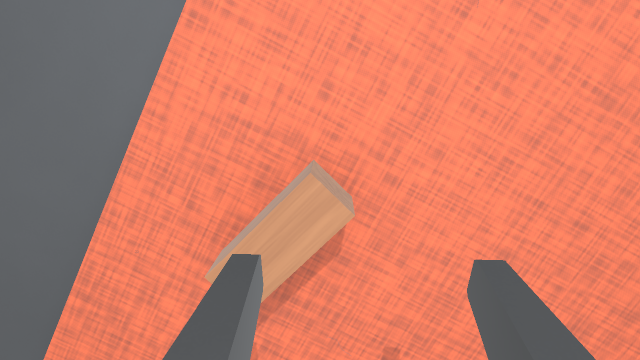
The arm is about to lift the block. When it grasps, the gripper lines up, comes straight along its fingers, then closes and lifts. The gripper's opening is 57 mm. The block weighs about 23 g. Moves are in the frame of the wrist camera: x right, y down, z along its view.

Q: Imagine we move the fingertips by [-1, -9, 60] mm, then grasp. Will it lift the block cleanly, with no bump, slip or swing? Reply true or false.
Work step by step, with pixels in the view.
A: Open fingertips: [279, 216] and [414, 219]
Their height above the table: 11 mm
Way in: a finger hits the block at [275, 251].
Answer: false

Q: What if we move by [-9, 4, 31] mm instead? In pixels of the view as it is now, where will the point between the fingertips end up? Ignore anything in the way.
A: [329, 264]

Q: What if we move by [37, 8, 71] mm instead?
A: [429, 254]

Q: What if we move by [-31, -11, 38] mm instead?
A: [270, 218]

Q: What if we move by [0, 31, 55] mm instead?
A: [350, 315]
